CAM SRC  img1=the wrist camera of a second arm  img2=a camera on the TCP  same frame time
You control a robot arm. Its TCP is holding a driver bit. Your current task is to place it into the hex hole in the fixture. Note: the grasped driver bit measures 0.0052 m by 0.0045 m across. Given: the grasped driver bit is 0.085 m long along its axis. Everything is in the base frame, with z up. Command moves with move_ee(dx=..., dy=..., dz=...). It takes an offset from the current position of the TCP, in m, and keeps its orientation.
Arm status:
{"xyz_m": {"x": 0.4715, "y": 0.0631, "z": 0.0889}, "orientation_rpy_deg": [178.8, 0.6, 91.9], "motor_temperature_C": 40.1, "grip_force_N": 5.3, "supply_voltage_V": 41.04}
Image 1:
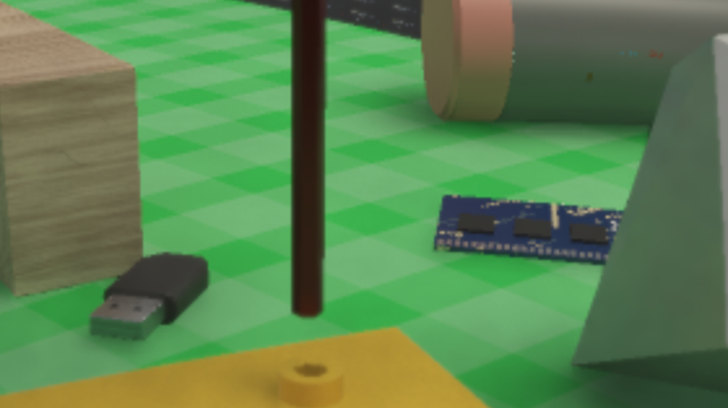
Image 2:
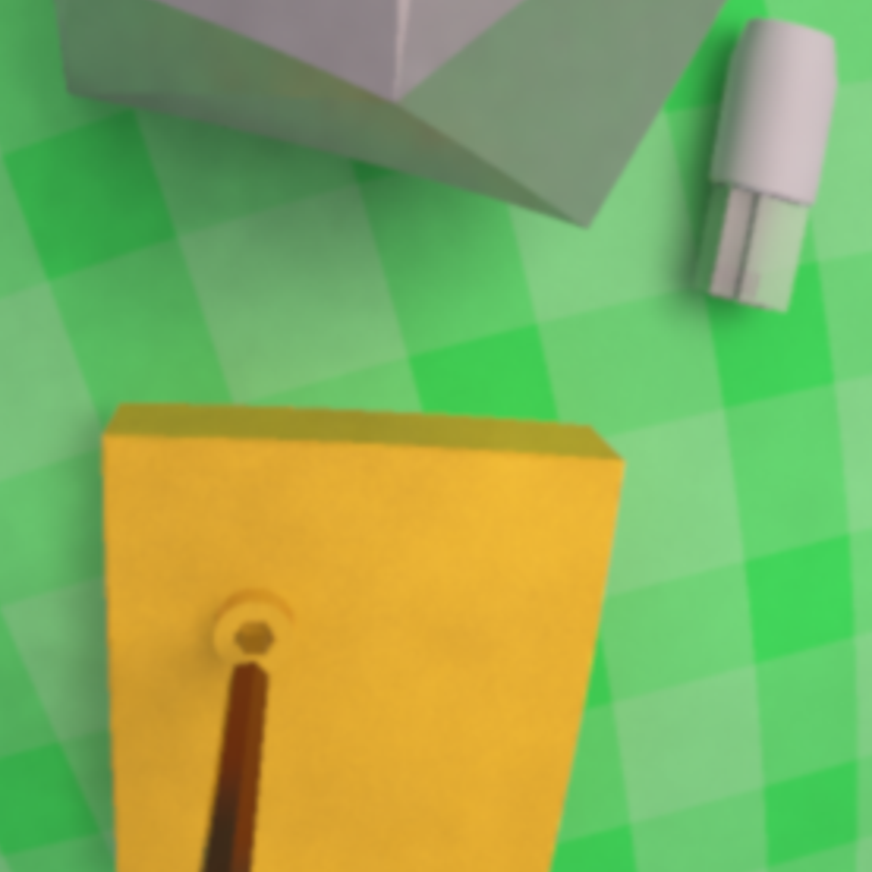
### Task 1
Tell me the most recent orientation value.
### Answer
[178.8, 0.6, 91.9]
